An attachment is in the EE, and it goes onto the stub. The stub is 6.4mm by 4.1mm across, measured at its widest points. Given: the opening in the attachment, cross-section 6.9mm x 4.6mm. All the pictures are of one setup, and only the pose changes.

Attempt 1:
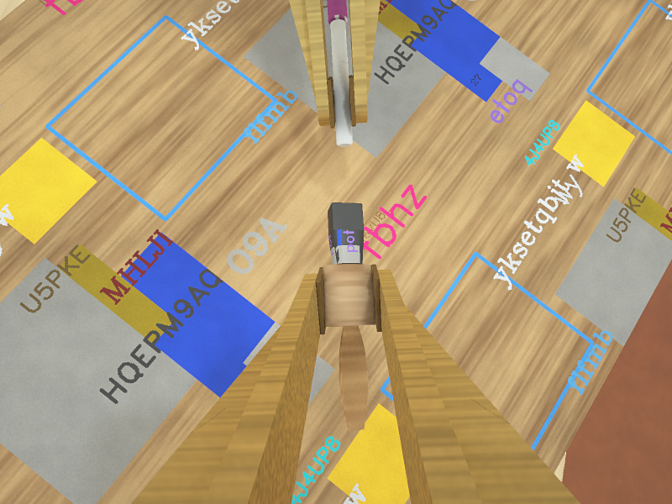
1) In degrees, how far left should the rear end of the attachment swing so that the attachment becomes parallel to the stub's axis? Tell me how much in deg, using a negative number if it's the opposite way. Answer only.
0

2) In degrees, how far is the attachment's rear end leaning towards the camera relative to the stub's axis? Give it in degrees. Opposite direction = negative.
0

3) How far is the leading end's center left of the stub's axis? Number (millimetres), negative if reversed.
1

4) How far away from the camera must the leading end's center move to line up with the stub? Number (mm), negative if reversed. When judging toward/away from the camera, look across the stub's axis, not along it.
1
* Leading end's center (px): (344, 206)
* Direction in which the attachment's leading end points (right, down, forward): [-0.04, -0.97, 0.23]

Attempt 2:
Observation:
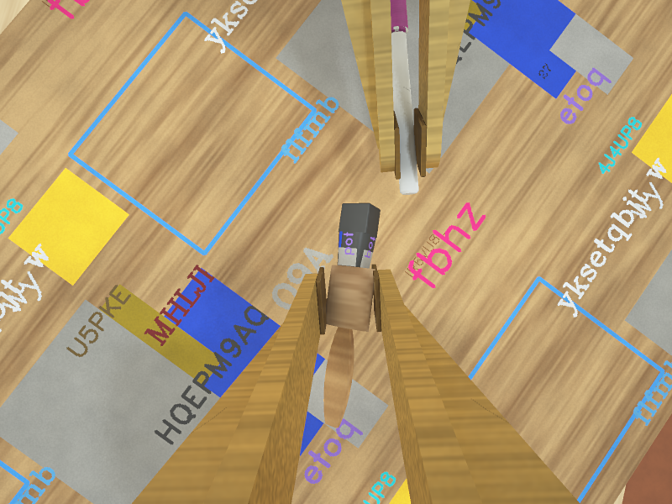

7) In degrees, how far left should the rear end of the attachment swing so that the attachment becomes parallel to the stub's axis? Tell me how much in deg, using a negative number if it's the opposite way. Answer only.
-11

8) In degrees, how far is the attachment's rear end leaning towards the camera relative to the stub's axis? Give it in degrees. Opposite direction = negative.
2

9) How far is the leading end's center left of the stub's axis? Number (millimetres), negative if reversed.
17

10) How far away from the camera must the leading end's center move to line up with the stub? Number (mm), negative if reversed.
-6
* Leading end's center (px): (361, 206)
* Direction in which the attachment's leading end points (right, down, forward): [0.14, -0.99, 0.10]

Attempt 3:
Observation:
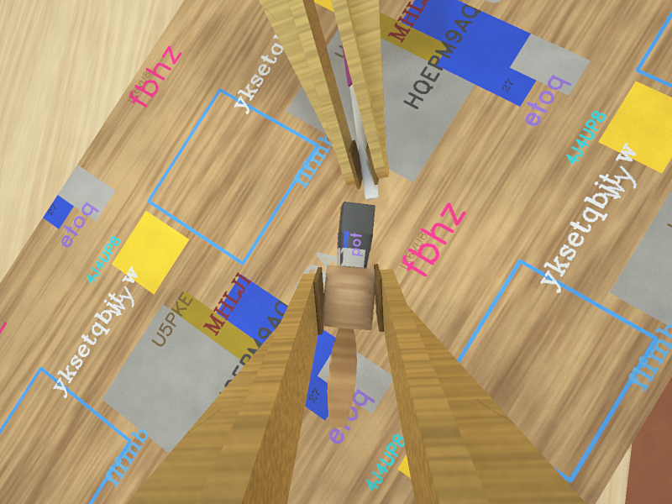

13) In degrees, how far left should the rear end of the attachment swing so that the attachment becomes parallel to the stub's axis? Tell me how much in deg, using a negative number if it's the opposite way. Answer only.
-13

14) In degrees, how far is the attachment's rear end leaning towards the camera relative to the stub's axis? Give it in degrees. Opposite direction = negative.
-4

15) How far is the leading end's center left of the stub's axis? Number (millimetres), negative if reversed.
6

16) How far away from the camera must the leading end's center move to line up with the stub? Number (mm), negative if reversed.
34
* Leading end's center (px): (357, 205)
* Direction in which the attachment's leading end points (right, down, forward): [0.10, -0.99, 0.10]

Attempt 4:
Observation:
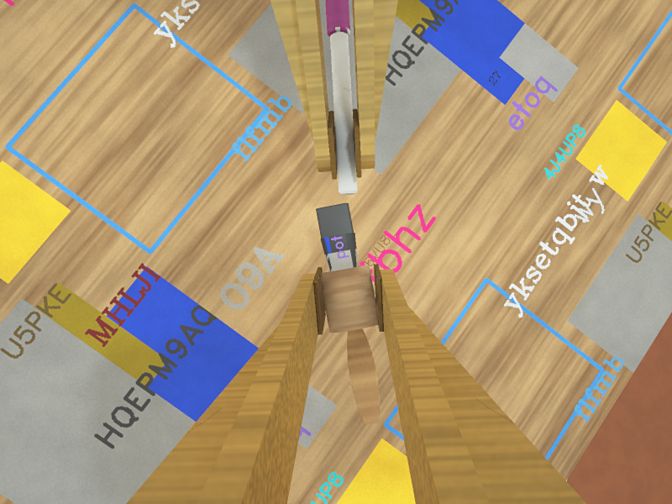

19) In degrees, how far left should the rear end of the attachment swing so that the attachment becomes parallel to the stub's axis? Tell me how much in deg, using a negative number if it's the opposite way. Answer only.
7

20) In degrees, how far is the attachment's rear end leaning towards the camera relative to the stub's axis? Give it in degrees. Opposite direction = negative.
-4

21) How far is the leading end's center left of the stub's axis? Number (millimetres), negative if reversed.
6

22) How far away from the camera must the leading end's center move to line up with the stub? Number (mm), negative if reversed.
-6
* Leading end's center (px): (332, 207)
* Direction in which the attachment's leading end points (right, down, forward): [-0.18, -0.98, 0.04]

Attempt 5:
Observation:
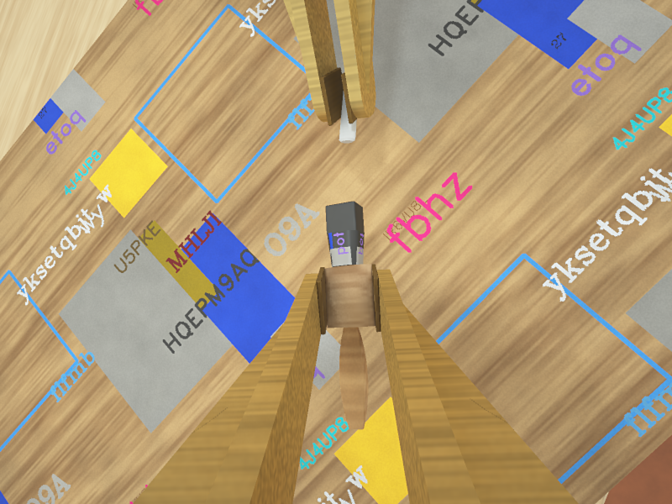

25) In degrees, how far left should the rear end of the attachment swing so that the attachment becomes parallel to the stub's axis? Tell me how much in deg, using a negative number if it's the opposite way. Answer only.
8

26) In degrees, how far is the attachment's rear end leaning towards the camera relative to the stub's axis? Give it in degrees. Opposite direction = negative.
3

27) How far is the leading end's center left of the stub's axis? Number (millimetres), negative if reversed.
-1

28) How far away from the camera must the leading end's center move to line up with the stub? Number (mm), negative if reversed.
1
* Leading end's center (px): (344, 206)
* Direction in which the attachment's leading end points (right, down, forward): [-0.05, -0.99, 0.16]

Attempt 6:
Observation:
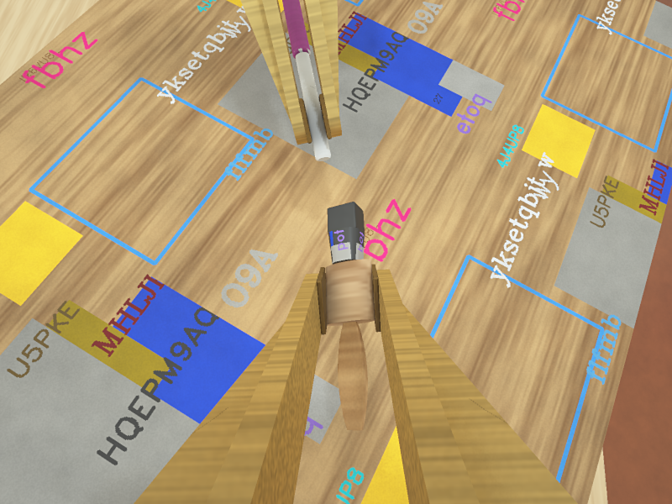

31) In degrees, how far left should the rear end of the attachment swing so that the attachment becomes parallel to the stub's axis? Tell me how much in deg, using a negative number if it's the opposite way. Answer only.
-9

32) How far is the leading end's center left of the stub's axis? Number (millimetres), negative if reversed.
-4

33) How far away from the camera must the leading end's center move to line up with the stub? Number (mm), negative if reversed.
-1
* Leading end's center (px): (345, 209)
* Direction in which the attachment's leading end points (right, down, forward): [-0.03, -0.93, 0.36]
